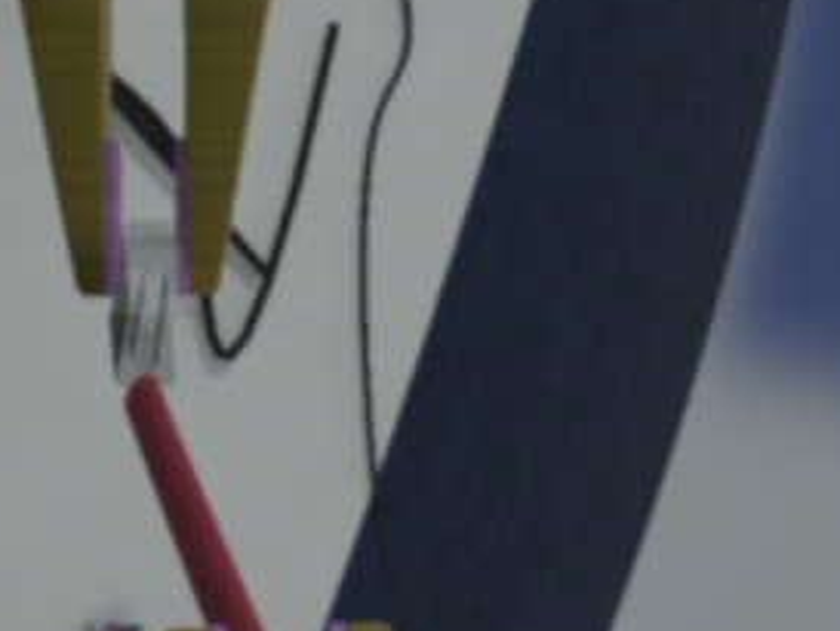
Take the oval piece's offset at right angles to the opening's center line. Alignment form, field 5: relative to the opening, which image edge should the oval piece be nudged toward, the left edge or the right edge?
Left edge
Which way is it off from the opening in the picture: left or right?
Right
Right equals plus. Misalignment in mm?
0.7 mm
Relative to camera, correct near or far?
Near
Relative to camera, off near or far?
Far
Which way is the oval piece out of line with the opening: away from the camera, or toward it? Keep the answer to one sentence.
It is out of line away from the camera.
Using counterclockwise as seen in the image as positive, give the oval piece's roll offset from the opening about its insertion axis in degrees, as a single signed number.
-30
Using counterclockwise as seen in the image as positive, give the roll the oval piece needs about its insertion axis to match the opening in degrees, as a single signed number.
30
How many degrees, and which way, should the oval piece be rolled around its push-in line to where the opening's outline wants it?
30° counterclockwise.
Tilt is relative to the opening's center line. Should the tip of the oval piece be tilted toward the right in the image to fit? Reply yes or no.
yes
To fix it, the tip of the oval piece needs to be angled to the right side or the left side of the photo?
It needs to be angled to the right side.
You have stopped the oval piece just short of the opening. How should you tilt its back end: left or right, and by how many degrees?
Left, 18°
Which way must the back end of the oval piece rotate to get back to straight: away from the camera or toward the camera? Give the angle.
Toward the camera, 2°
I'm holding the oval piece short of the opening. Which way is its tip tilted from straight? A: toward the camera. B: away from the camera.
A
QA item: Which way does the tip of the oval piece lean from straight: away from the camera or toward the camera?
The tip leans 2° toward the camera.
